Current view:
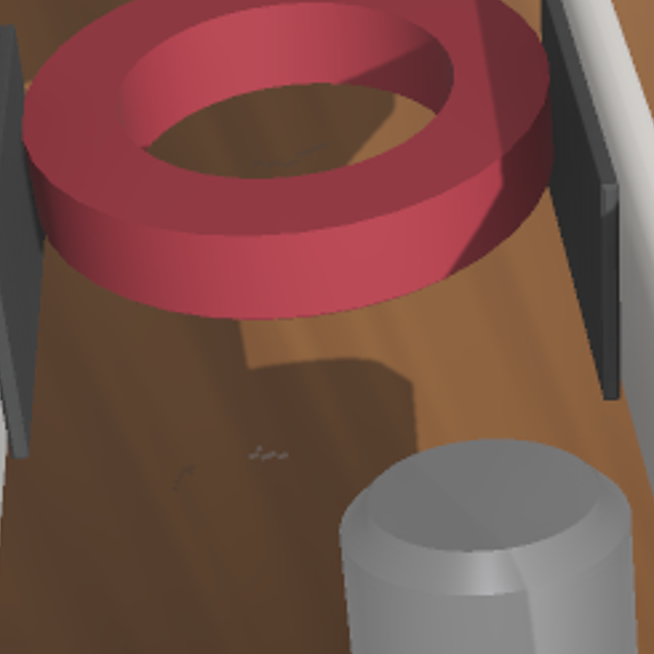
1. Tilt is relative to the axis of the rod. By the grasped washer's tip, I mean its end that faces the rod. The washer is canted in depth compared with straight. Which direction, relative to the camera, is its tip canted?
Away from the camera
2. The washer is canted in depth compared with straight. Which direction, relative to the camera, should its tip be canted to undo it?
Toward the camera
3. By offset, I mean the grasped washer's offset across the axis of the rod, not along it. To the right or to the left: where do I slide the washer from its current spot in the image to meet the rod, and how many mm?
To the right, 10 mm
